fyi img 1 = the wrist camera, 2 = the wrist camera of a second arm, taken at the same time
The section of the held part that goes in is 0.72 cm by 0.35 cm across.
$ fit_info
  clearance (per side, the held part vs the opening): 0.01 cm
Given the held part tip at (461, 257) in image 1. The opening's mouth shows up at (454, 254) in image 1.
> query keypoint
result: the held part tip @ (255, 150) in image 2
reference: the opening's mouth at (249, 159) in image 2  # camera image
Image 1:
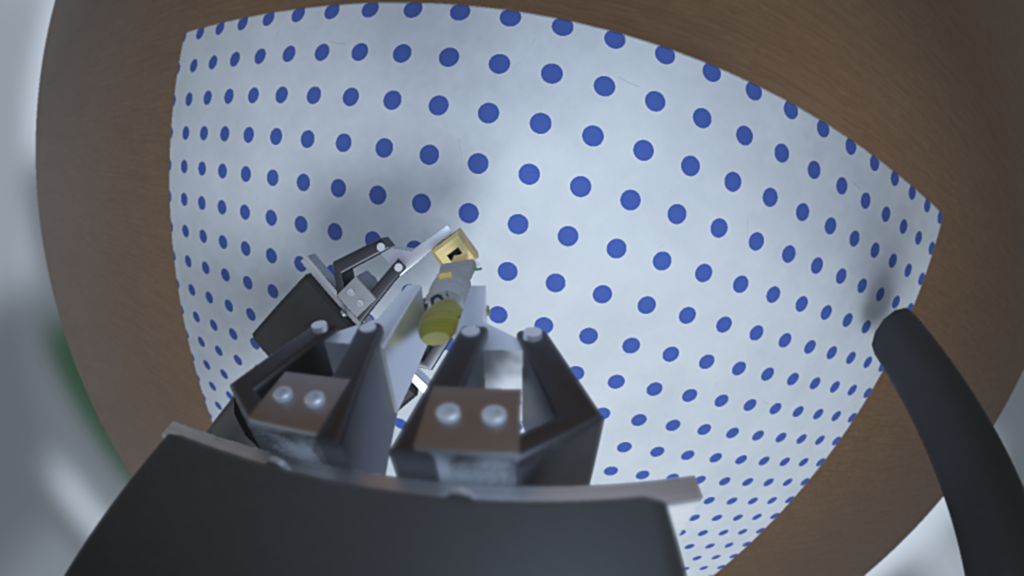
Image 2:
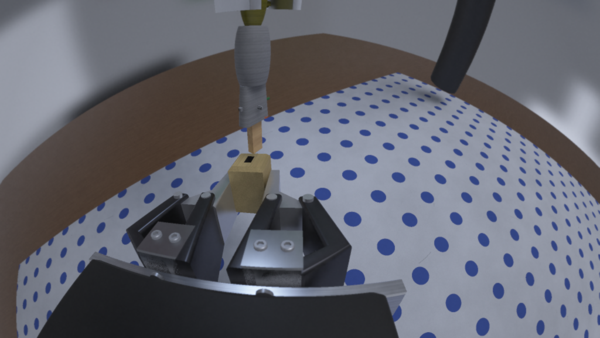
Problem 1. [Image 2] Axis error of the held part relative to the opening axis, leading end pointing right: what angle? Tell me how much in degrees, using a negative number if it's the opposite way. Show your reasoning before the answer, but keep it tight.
Leading end at (255, 150)
50 mm back along its center line: (252, 51)
If it were straight, that would be at (248, 51)
The difference has a component of 3.6 px right
At about 2.24 px/mm, that's 3.6 / 2.24 = 1.6 mm
Its rear end leans asin(1.6 / 50) = 2° that way, so its leading end points left
So: -2

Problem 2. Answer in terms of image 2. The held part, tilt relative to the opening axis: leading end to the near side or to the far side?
far side

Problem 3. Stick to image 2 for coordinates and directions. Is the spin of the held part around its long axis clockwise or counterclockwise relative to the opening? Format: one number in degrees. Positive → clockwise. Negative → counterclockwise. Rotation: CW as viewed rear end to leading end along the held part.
26

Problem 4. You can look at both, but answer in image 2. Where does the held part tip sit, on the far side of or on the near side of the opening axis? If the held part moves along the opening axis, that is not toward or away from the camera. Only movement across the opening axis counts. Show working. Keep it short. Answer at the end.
Leading end at (255, 150), opening at (249, 159)
Gap along the axis ≈ 4.3 mm
Pushed straight in, it lands at (256, 157)
Its miss has a component of 1.0 px to the far side
Scale that way ≈ 0.8 px/mm
Offset = 1.0 / 0.8 = 1.2 mm
So: far side

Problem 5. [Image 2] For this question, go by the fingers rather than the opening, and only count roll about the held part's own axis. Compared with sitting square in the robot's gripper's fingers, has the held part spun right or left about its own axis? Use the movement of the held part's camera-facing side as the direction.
right

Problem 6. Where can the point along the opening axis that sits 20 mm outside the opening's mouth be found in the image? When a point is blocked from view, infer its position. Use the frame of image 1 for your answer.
(452, 259)

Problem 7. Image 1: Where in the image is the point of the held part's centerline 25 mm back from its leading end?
(456, 272)

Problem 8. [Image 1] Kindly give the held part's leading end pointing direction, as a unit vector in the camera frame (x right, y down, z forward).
[-0.04, -0.36, 0.93]

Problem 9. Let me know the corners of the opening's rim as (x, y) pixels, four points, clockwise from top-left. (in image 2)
(248, 156), (254, 156), (250, 162), (243, 162)

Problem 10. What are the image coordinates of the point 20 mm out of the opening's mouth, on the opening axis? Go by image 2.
(245, 122)

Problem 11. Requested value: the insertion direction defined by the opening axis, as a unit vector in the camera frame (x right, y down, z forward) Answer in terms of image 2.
[0.01, 0.88, 0.48]

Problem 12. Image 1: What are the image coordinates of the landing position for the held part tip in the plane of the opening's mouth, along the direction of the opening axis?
(461, 256)
